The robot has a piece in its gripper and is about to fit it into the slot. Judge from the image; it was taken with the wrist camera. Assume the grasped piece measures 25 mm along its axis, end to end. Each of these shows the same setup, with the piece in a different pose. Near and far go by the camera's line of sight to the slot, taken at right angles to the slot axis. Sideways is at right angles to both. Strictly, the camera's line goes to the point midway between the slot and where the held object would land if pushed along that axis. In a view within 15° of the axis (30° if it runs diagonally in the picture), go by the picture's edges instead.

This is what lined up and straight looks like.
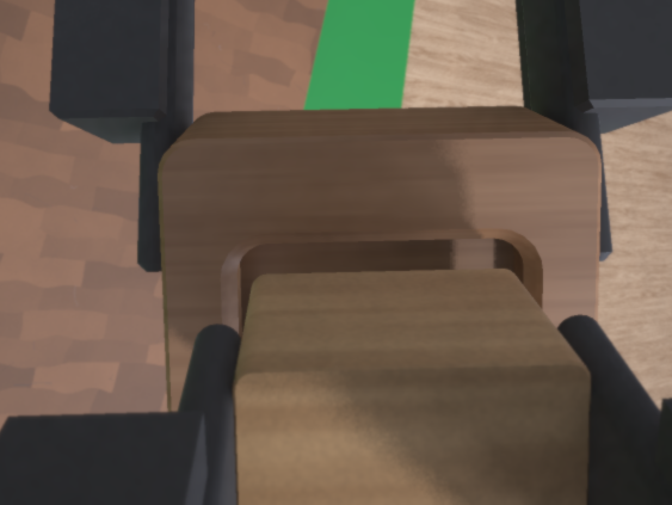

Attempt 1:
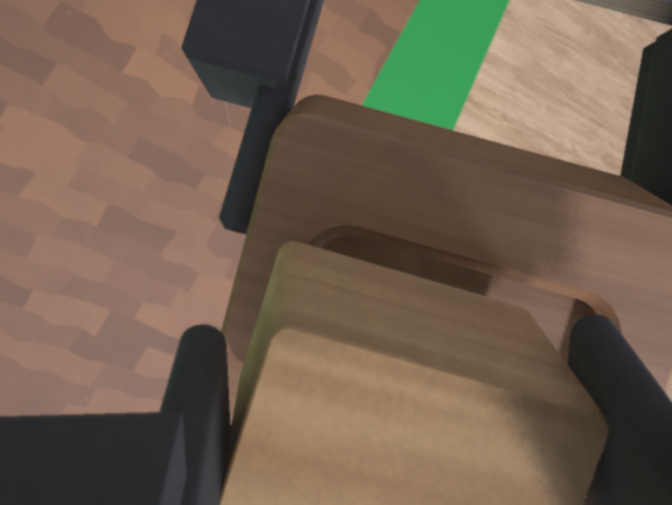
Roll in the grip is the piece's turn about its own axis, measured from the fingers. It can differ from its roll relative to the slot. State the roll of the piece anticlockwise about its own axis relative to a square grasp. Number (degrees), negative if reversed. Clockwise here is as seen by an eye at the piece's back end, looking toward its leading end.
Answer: -18
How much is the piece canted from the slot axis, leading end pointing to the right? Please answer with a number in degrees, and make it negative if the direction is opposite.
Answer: -4
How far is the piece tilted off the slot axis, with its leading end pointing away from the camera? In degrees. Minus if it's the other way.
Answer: -2
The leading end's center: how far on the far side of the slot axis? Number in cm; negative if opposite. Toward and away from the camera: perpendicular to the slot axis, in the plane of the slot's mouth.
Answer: -0.4
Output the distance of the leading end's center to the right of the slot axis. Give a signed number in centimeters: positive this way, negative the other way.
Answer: -0.7
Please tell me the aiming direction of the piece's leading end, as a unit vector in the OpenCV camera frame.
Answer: [-0.02, -0.11, 0.99]

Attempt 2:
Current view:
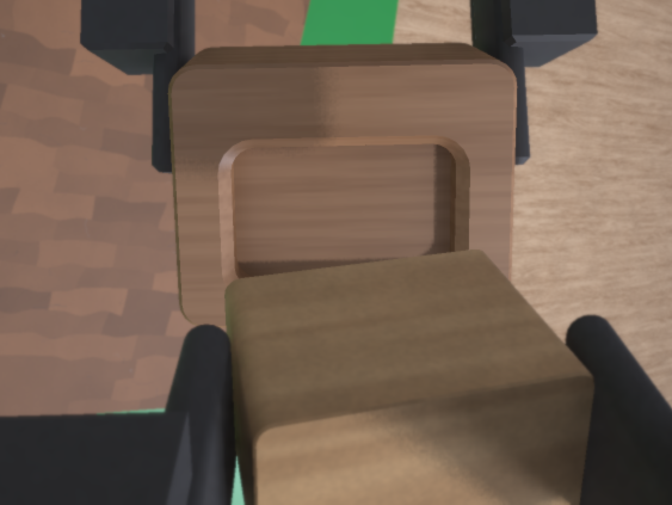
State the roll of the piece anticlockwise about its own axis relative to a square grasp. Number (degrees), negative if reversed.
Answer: -1
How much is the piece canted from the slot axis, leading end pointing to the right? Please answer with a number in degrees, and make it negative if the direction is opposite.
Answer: -11
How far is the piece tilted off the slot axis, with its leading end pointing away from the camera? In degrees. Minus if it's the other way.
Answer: -9
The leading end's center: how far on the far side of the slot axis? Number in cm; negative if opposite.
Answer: 0.3
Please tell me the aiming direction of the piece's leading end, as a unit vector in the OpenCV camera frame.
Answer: [-0.23, -0.28, 0.93]

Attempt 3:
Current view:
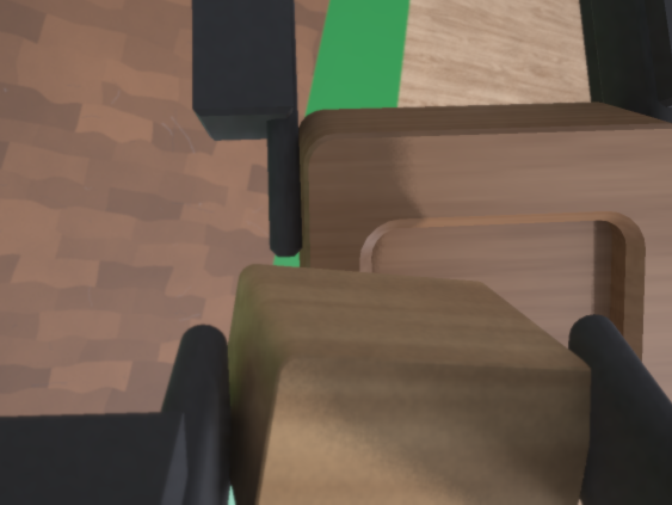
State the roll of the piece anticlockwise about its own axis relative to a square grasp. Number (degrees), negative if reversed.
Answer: -11
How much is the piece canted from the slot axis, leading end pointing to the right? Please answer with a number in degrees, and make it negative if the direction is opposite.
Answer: -9
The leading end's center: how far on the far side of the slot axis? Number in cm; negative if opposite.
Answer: -1.1
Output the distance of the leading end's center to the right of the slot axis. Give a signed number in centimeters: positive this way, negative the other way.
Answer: -2.0
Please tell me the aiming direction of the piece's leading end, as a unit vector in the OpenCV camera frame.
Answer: [-0.25, -0.10, 0.96]

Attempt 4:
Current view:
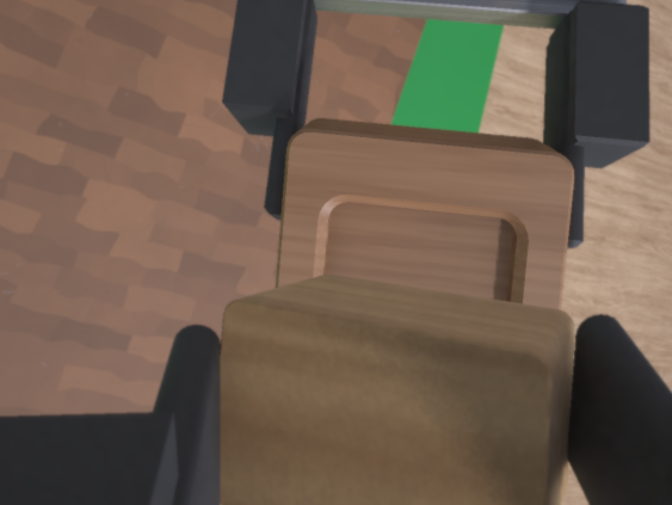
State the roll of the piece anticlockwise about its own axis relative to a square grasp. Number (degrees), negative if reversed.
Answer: -6
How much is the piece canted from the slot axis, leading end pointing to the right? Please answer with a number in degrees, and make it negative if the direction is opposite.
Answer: 17
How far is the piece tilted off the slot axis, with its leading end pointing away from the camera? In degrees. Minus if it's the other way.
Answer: 12
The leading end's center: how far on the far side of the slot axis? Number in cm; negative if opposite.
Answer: -0.4
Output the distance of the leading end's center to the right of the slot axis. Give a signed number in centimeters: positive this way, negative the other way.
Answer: 0.1
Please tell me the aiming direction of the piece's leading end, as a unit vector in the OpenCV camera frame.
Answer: [0.40, 0.13, 0.91]
